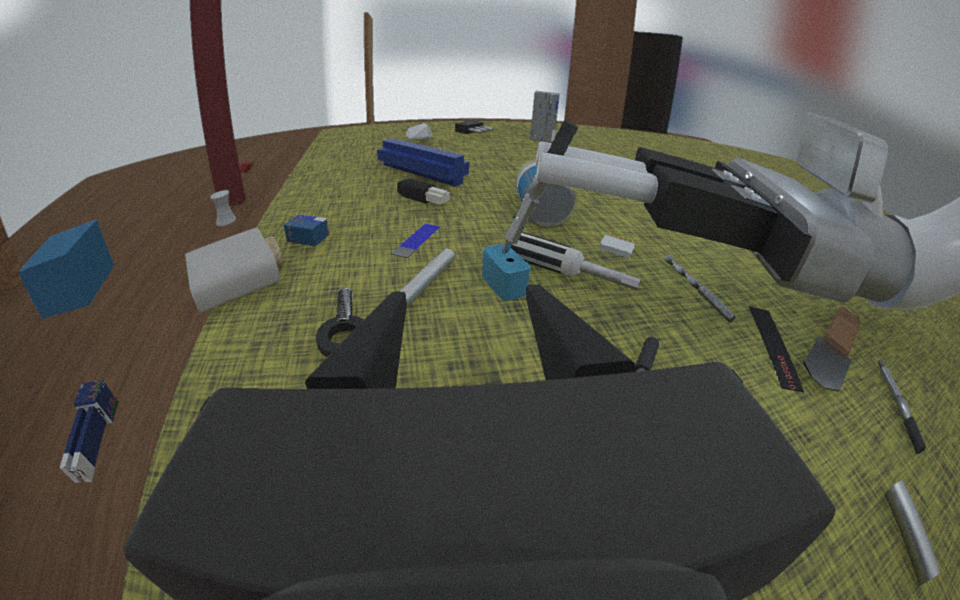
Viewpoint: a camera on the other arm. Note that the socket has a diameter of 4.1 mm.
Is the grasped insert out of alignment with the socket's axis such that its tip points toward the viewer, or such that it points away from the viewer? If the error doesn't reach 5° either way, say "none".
none

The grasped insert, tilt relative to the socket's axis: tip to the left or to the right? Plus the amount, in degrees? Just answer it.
Left, 20°

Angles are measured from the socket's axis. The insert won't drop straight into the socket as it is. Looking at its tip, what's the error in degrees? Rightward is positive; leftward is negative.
-20°

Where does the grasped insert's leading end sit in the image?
(503, 253)

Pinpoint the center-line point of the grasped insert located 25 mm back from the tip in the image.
(524, 213)

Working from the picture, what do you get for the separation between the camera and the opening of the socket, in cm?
20.7 cm

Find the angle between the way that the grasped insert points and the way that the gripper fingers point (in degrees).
74°

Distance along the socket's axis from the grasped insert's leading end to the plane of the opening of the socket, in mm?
2.8 mm

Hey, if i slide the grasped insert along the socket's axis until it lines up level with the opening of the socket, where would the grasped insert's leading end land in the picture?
(503, 258)

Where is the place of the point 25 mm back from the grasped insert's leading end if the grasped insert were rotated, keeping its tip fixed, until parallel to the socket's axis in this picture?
(507, 209)
